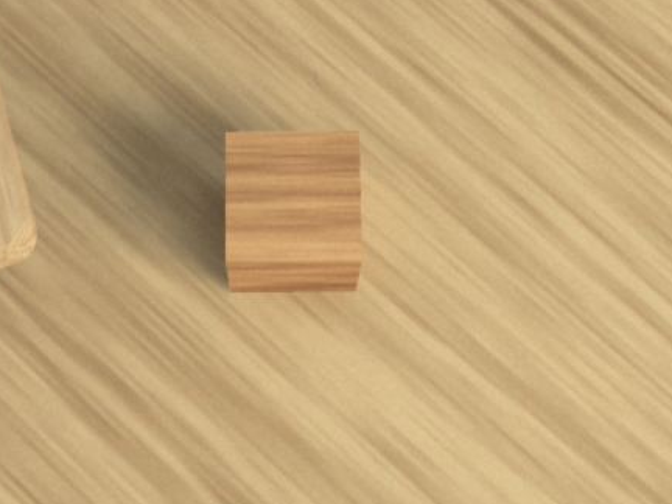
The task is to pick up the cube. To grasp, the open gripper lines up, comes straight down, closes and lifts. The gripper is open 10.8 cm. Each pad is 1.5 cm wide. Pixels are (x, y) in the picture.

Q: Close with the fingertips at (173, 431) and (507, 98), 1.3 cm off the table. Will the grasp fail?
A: Yes
